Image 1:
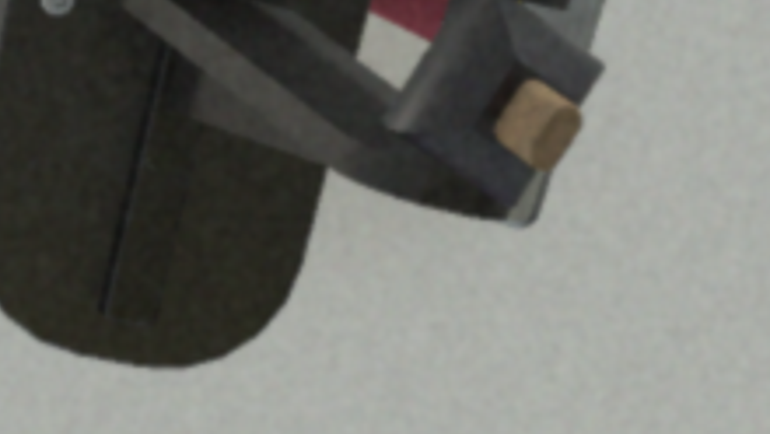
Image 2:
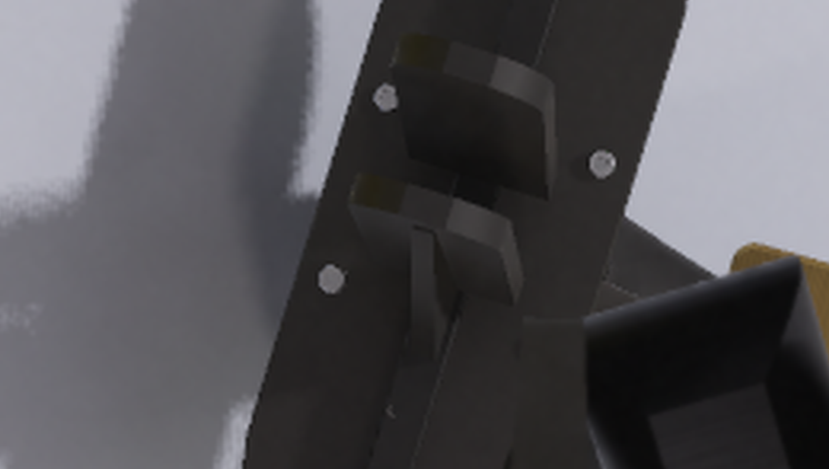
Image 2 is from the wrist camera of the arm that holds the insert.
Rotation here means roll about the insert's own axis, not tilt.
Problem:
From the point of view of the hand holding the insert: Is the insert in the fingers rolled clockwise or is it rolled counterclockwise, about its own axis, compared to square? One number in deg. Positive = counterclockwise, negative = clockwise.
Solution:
18
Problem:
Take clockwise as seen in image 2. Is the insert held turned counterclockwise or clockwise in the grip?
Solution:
Counterclockwise
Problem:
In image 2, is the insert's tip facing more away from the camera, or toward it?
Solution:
Away
